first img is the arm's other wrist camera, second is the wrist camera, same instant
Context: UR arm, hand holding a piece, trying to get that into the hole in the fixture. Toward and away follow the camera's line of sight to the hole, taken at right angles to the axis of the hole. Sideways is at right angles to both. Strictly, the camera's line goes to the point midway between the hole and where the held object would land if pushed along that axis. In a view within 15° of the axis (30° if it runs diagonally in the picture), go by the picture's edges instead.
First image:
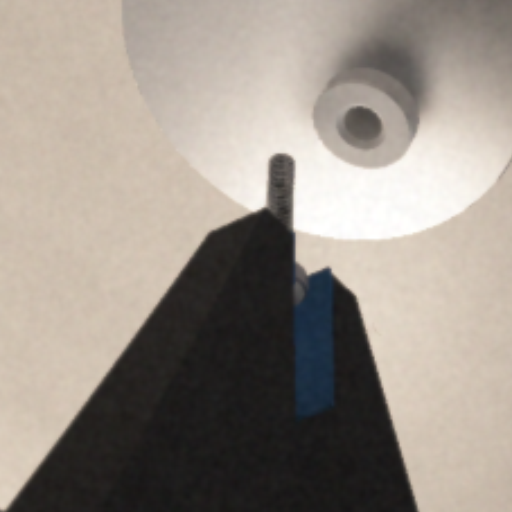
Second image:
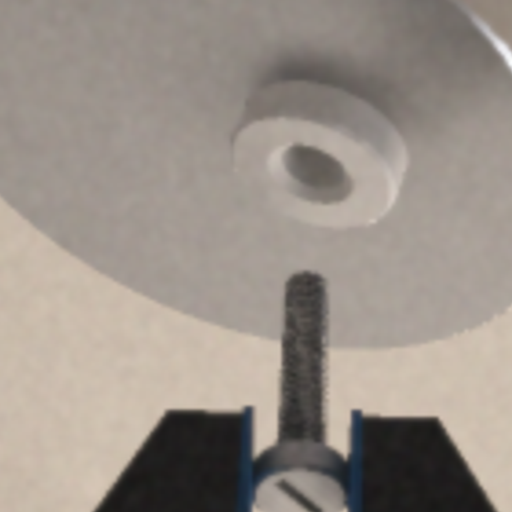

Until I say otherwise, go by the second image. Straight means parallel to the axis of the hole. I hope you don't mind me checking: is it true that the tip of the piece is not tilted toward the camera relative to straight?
Yes
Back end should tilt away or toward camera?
away
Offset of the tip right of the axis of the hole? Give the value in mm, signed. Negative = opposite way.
3
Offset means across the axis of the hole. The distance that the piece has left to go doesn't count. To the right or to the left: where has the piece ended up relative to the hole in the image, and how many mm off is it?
To the right, 3 mm
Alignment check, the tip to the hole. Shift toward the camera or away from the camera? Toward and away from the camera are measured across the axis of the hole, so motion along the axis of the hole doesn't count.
toward
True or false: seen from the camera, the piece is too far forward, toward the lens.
False
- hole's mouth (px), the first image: (360, 127)
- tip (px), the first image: (281, 162)
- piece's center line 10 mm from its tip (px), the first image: (279, 212)
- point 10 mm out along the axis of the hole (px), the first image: (336, 167)
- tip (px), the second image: (306, 285)
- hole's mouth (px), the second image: (310, 174)
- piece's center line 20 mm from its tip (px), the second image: (301, 458)
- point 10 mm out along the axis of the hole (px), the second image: (269, 270)
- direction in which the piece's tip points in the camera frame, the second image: [0.02, -0.51, 0.86]
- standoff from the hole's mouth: 2 mm
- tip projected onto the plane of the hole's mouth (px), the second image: (314, 266)
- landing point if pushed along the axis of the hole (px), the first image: (287, 153)
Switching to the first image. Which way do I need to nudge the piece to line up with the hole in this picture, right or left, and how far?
Right, 7 mm
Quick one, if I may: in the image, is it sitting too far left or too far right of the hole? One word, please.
left
